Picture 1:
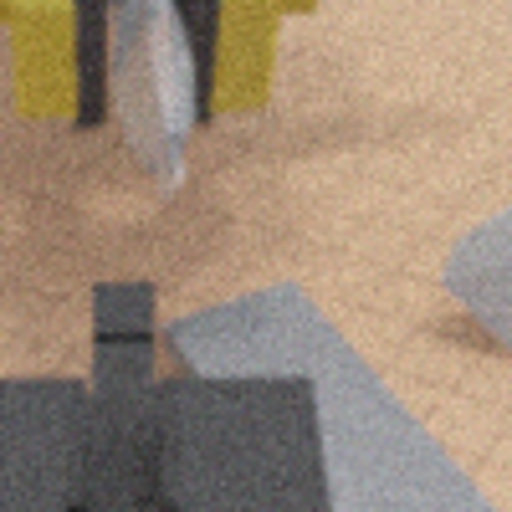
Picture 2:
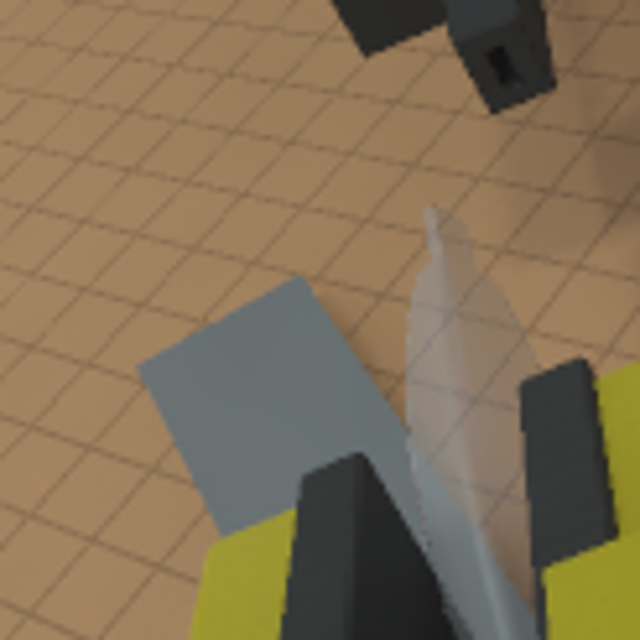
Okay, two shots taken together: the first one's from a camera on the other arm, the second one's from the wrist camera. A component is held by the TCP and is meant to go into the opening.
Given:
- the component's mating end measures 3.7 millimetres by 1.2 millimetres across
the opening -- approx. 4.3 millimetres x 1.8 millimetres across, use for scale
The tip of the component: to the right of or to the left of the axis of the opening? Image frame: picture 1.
Right
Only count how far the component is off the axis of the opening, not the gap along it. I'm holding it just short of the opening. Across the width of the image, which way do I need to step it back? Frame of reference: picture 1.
To the left.
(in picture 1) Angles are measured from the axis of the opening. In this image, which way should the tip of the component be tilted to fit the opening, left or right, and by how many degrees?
Left, 4.4 degrees
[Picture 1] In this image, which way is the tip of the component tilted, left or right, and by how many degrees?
Right, 4.4 degrees
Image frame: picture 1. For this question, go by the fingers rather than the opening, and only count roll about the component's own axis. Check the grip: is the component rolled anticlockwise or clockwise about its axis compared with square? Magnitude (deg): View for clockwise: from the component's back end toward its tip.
Can't tell exactly from this view: probably between 17.0 degrees anticlockwise and 51.0 degrees anticlockwise. A closer look or another angle would help.
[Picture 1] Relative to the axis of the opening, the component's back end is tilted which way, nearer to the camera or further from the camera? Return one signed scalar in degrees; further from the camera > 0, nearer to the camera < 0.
0.9
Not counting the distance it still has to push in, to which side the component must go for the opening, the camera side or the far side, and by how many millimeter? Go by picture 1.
To the far side, 2 mm.
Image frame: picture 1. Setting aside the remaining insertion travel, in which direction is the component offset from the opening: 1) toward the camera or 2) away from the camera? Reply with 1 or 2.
1
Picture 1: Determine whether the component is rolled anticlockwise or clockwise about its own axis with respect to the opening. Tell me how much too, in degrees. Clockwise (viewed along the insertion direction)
Hard to tell from this view: probably between 6.0 degrees anticlockwise and 40.0 degrees anticlockwise. A closer look or another angle would help.
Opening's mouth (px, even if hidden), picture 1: (124, 313)
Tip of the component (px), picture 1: (173, 190)
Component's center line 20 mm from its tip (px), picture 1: (157, 107)
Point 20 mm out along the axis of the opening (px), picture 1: (124, 209)
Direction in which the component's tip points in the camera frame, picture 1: [0.08, 0.66, -0.75]
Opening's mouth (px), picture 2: (504, 67)
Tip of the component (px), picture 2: (445, 217)
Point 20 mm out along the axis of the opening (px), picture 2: (520, 205)
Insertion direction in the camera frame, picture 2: [-0.05, -0.65, 0.76]
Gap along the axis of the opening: 21 mm
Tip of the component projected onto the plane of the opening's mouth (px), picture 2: (435, 74)
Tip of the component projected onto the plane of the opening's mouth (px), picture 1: (177, 297)
